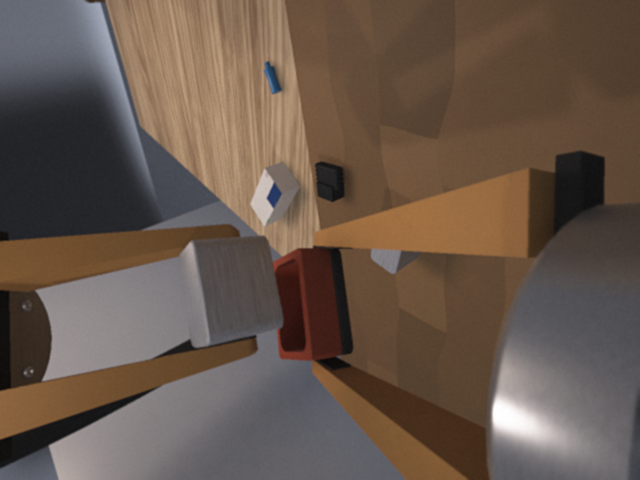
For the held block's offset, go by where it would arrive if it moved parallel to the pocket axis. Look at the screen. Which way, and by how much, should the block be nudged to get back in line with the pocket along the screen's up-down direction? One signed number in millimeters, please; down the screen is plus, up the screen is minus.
+11 mm

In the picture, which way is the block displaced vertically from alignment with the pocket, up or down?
Up

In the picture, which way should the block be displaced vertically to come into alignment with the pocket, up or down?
Down

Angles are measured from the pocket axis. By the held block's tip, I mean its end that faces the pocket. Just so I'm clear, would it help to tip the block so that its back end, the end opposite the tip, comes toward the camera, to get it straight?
No

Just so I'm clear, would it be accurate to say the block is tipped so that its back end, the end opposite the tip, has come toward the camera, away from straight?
Yes

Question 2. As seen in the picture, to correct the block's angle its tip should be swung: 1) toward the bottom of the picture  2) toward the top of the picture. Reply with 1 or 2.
1

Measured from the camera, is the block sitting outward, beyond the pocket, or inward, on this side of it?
Inward
